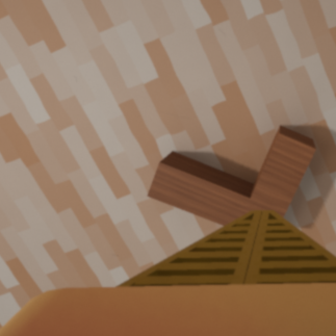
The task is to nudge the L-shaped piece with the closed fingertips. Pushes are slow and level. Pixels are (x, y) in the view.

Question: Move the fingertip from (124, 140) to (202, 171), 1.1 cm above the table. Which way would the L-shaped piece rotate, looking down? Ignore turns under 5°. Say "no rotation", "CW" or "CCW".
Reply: no rotation
